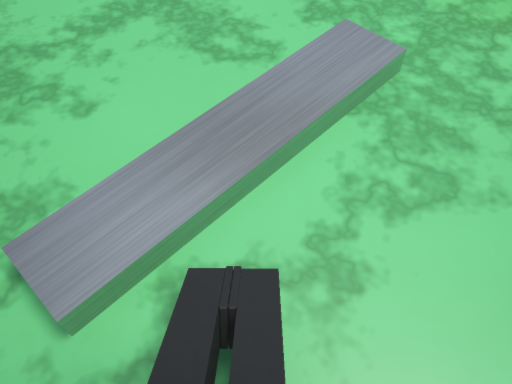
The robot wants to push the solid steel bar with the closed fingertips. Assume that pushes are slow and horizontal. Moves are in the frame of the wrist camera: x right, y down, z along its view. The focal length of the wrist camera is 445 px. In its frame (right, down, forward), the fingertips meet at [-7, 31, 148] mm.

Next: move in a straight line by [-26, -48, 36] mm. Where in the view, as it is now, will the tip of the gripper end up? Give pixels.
[174, 149]

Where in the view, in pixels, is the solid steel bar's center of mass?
[239, 142]

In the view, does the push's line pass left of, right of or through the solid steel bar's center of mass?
Left of it

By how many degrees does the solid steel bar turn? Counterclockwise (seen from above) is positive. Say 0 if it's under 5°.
-24
